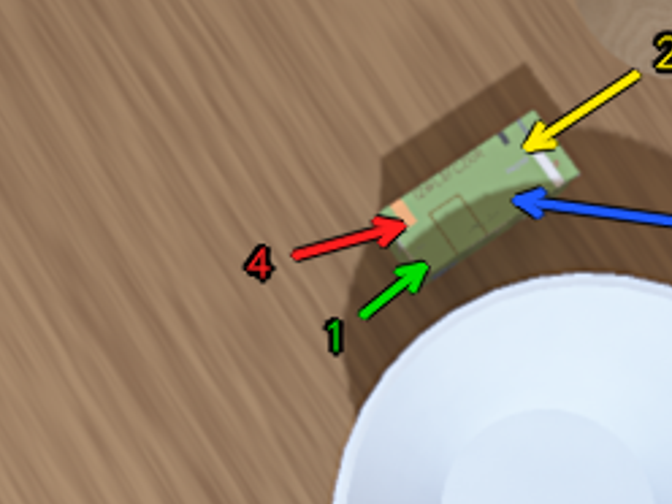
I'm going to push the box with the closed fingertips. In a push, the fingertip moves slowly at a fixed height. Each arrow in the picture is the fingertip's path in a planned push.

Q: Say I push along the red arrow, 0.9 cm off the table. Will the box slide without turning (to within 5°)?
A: Yes.
